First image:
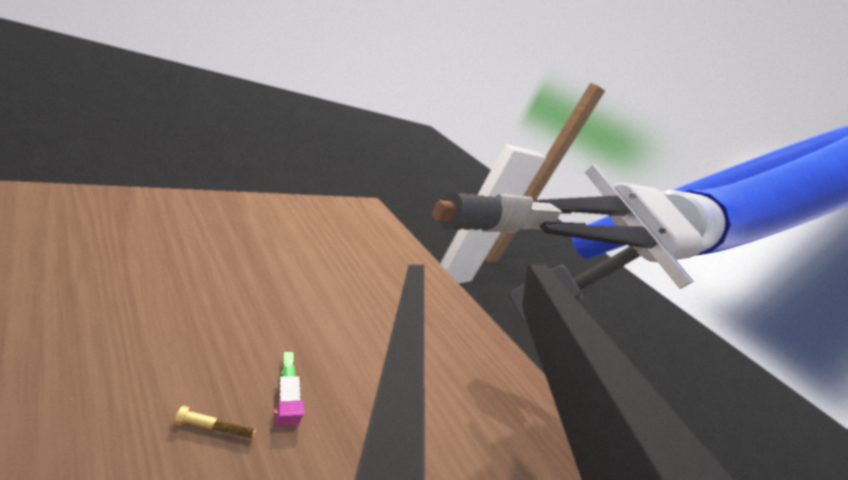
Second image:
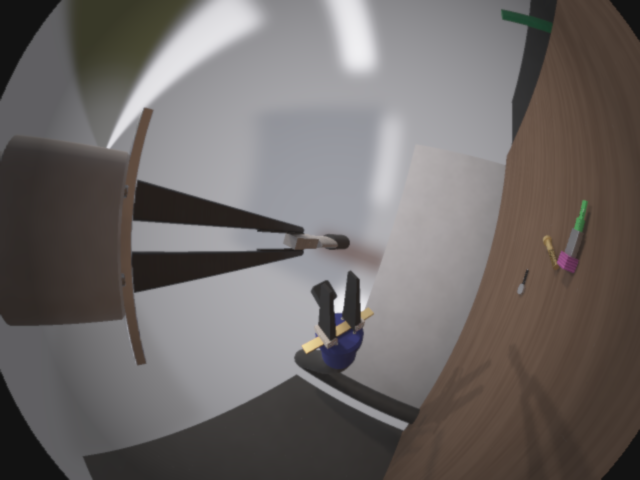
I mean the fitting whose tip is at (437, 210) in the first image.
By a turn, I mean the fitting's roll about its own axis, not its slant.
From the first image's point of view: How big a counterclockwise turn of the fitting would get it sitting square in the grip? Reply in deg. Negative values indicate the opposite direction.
-18
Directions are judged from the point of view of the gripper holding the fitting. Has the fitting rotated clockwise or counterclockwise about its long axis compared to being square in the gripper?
clockwise
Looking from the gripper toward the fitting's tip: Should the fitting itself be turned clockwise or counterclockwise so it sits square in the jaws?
counterclockwise
